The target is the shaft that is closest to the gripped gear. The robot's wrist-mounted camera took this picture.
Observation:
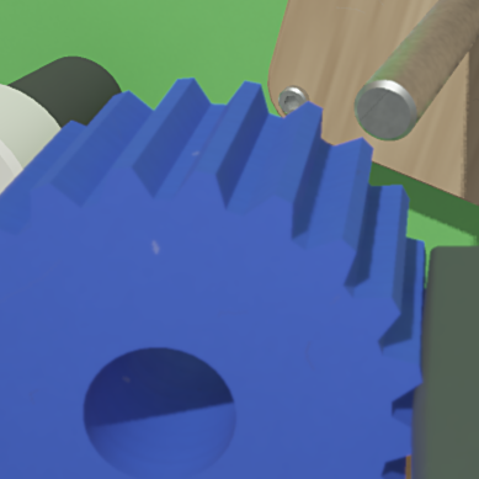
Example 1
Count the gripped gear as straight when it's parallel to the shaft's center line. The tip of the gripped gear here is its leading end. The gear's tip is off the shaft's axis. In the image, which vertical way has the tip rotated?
Down
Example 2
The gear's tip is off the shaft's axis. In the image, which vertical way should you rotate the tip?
Up
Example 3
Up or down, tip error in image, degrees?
Down 6°
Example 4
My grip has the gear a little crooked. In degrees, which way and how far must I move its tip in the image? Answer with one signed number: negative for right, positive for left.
-15°
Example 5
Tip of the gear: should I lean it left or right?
Right.
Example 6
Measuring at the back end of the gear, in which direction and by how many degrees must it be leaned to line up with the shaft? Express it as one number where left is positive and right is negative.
+15°
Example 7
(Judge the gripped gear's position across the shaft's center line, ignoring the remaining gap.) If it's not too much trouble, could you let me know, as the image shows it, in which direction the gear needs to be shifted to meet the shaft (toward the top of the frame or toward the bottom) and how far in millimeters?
Toward the bottom of the frame, 3.6 mm
